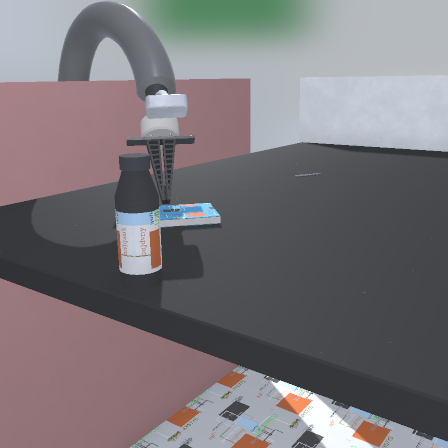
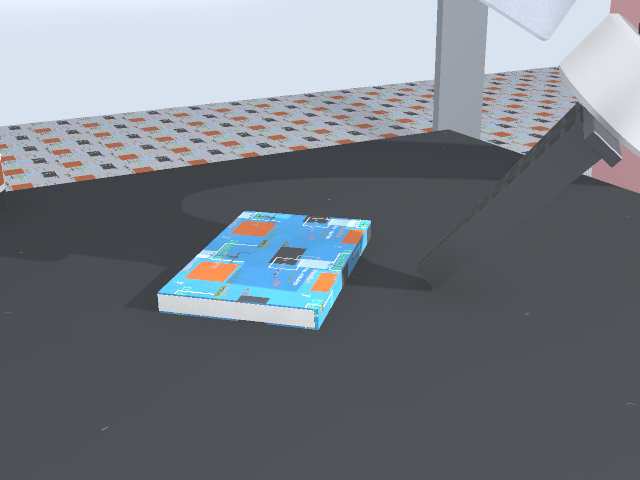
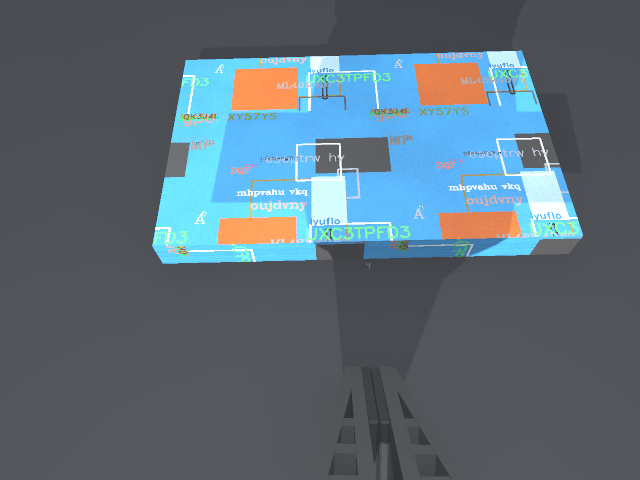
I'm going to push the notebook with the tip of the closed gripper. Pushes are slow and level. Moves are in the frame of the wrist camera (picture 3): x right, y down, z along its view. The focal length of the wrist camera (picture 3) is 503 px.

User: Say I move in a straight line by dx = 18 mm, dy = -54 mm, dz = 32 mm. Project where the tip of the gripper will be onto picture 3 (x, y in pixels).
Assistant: [413, 204]

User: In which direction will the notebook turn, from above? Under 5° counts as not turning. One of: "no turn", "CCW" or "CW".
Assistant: CCW

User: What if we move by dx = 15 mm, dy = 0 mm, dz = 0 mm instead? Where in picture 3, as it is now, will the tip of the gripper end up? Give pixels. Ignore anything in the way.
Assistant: [423, 393]
